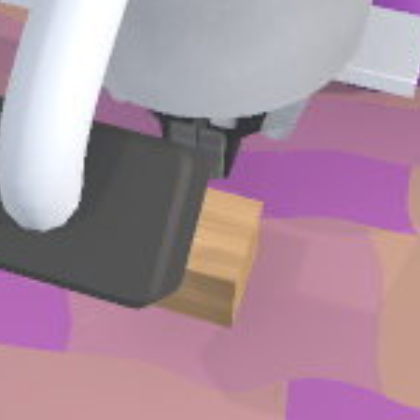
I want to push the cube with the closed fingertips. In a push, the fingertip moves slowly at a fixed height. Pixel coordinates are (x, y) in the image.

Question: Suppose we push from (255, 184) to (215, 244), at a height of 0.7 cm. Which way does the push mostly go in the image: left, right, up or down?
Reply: down

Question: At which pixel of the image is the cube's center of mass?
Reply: (201, 253)

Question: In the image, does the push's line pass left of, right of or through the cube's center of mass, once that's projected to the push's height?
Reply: Through it

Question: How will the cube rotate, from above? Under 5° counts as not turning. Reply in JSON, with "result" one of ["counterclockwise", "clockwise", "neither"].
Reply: {"result": "neither"}
